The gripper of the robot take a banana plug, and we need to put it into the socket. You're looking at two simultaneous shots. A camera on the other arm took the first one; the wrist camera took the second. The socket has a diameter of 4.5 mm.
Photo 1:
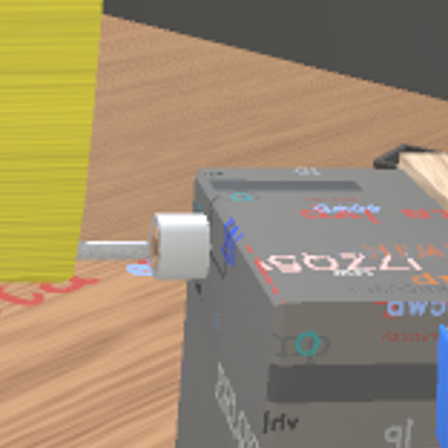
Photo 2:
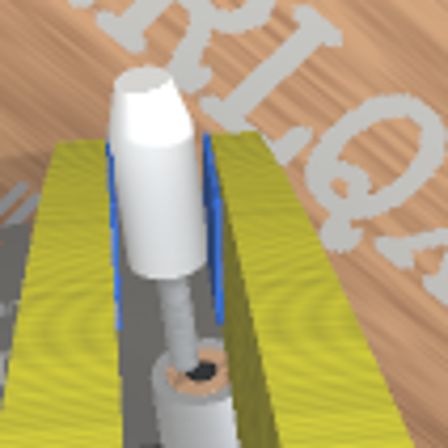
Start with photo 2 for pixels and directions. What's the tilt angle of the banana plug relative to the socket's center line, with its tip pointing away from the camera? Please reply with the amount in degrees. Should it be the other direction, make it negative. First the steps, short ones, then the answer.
Tip at (185, 365)
30 mm back along its center line: (157, 176)
If it were straight, that would be at (157, 176)
The difference has a component of 0.0 px towards the camera
At about 4.12 px/mm, that's 0.0 / 4.12 = 0.0 mm
Its back end leans asin(0.0 / 30) = 0° that way
Answer: 0

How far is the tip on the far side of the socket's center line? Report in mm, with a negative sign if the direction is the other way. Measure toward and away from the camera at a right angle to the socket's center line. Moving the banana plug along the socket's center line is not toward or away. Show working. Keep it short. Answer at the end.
Photo 2: tip at (185, 365), socket at (201, 371)
Photo 1: tip at (150, 250), socket at (155, 247)
Let g be the gap along the axis, d the offset away from photo 2's camera, and s the offset to the right in photo 2
s ≈ -2.1 mm
In photo 2 it looks 1.1 mm out along the axis: 0.79 g + 0.62 d = 1.1
In photo 1 it looks 0.6 mm across the axis (down is positive): 0.94 d - 0.34 s = 0.6
Solving: g = 1.5 mm, d = -0.1 mm
Answer: -0.1

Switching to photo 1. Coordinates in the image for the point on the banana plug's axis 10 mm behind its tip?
(103, 250)

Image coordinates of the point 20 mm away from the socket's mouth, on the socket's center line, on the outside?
(62, 247)

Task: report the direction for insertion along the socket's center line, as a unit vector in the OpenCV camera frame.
[0.98, 0.01, 0.19]

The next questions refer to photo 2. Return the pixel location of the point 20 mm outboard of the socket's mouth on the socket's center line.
(183, 248)

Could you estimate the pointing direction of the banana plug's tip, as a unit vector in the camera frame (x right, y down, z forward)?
[0.13, 0.91, 0.40]

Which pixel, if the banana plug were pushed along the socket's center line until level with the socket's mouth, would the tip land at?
(186, 374)

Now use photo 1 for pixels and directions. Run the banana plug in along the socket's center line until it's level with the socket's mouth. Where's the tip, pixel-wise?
(156, 249)

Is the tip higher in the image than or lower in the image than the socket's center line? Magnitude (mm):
lower, 0.6 mm
